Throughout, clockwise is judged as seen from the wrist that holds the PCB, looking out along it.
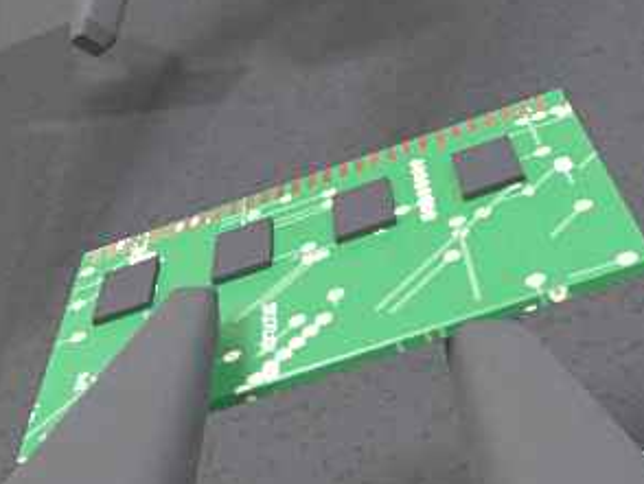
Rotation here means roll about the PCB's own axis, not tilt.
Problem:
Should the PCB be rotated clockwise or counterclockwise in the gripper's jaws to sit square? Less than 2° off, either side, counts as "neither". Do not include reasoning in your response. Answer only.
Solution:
clockwise
